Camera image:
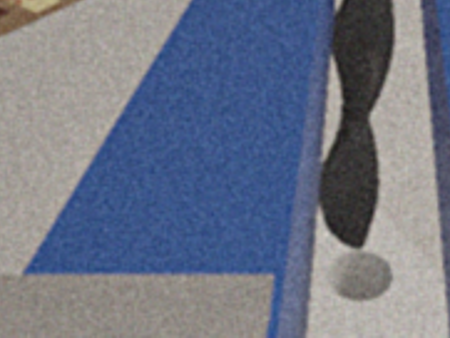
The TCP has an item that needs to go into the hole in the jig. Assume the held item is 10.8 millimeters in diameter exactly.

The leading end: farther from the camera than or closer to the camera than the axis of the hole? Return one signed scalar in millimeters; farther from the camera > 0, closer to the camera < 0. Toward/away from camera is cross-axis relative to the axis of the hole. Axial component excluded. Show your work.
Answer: Leading end at (343, 229), hole at (359, 275)
Gap along the axis ≈ 11.0 mm
Pushed straight in, it lands at (340, 284)
Its miss has a component of 10.1 px closer to the camera
Scale that way ≈ 4.46 px/mm
Offset = 10.1 / 4.46 = 2.3 mm
Answer: -2.3
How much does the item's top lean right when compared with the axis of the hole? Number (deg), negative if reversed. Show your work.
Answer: Leading end at (343, 229)
30 mm back along its center line: (359, 66)
If it were straight, that would be at (350, 70)
The difference has a component of 9.3 px right
At about 6.11 px/mm, that's 9.3 / 6.11 = 1.5 mm
Its top leans asin(1.5 / 30) = 3° that way, so its leading end points left
Answer: +3
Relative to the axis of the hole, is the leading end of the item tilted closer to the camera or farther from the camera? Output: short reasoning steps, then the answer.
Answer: If it were straight, the item would be seen about 50° from end-on
It's seen about 53° from end-on
Its top leans 53 - 50 = 3° farther from the camera, so its leading end points closer to the camera
Answer: Closer
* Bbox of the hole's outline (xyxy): [327, 251, 392, 301]
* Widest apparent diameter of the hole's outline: 66 px
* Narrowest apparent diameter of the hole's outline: 50 px
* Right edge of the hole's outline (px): (392, 276)
